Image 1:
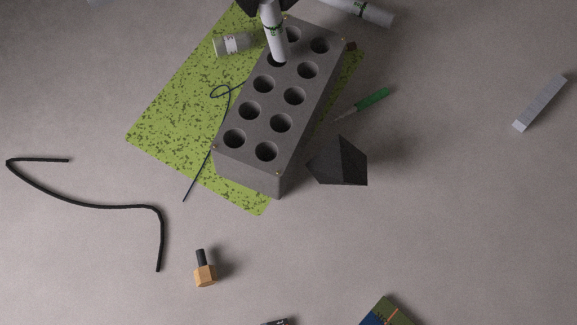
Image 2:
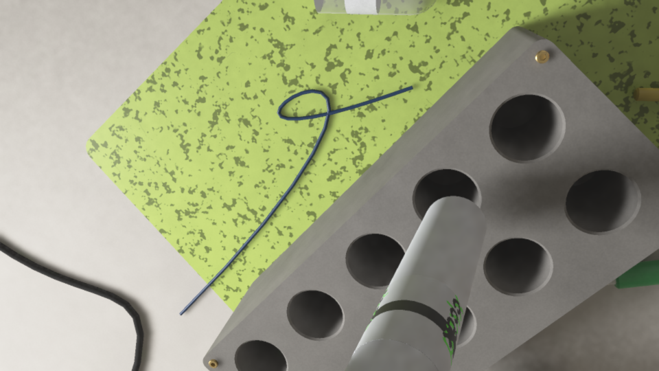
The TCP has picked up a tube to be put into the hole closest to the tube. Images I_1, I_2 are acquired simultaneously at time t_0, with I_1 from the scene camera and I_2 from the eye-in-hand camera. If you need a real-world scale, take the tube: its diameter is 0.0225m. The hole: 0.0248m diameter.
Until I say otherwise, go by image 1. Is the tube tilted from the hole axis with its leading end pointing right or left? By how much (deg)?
right, 9 degrees
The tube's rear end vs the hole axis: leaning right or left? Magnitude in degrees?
left, 9 degrees
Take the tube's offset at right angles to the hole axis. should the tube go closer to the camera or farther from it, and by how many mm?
farther from the camera, 2.9 mm
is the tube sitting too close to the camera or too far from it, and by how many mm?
too close to the camera, 2.9 mm
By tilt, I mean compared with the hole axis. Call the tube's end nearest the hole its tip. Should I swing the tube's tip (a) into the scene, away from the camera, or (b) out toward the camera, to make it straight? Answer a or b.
b
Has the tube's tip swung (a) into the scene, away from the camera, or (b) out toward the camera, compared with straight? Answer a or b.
a
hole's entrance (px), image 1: (277, 58)
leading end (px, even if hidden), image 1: (281, 54)
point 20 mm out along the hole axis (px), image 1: (277, 48)
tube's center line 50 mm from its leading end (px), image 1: (275, 31)
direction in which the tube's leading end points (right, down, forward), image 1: [0.13, 0.32, 0.94]
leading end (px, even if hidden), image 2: (455, 223)
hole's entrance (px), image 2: (446, 199)
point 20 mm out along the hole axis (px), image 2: (446, 219)
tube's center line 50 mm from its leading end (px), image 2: (428, 294)
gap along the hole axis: 12.4 mm
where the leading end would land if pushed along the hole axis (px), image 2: (455, 210)
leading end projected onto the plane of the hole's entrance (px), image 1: (281, 60)
